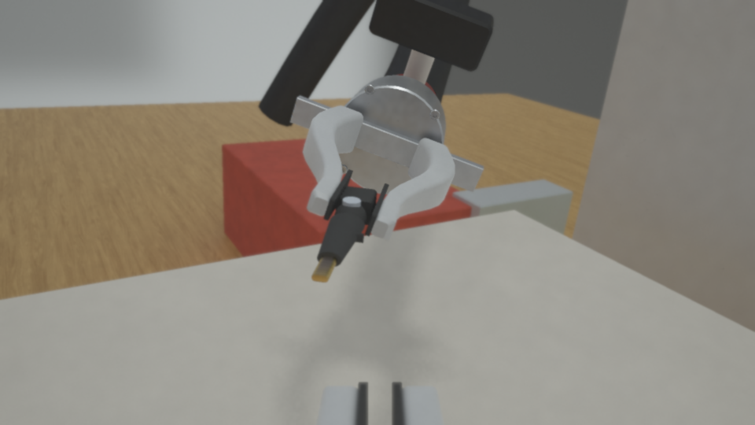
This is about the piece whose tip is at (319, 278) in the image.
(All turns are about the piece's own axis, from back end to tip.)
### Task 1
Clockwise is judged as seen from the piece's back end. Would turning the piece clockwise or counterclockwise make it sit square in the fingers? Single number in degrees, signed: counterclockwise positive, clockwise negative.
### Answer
15

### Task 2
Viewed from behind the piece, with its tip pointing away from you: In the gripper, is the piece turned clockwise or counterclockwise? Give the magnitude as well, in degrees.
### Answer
Clockwise, 15 degrees

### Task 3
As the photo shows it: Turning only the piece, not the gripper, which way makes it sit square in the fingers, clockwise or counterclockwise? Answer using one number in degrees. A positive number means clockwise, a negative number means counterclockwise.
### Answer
15
